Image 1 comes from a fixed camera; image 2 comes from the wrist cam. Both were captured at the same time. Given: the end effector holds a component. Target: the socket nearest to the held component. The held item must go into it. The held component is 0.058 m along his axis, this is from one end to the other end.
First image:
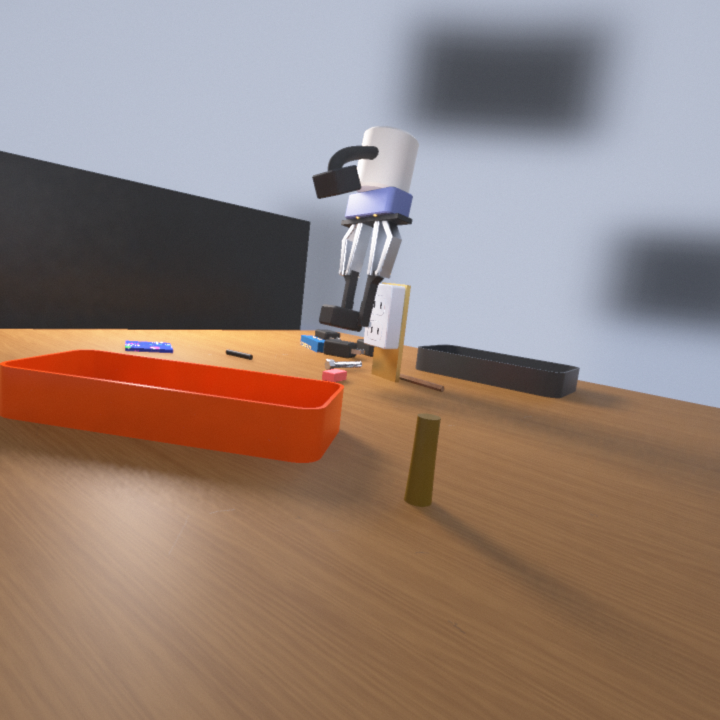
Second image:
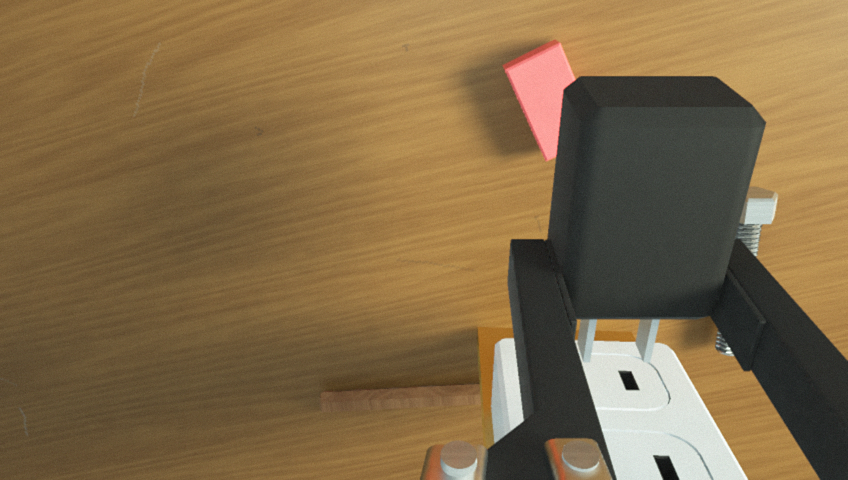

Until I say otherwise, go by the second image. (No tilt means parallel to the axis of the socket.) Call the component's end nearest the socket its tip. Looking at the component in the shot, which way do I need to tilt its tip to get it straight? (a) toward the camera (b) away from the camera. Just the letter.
a

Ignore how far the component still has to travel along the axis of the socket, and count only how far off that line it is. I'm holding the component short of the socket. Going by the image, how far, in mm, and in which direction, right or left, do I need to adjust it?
1.8 mm, left

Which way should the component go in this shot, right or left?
It should go left.

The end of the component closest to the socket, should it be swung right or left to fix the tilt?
It should be swung right.

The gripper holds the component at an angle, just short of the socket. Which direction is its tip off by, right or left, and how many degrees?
Left, 2 degrees

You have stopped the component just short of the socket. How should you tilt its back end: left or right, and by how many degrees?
Left, 2°

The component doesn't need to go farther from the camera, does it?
Yes, it does.

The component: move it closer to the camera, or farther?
Farther
